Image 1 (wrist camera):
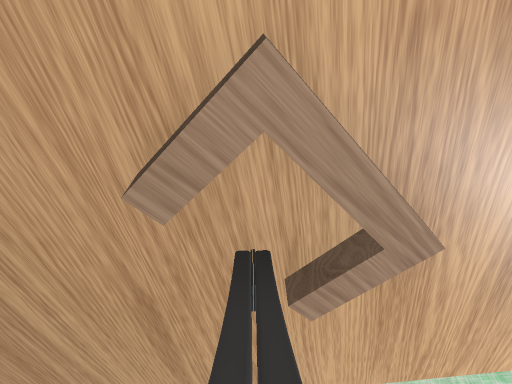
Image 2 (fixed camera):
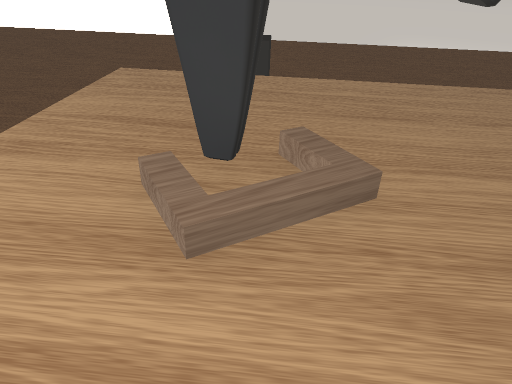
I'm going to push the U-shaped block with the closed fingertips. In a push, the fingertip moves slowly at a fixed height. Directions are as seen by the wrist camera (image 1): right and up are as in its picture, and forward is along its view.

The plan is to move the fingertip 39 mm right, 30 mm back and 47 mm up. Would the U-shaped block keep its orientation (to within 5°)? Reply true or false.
true

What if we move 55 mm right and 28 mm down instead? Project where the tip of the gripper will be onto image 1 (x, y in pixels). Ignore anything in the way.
(386, 329)
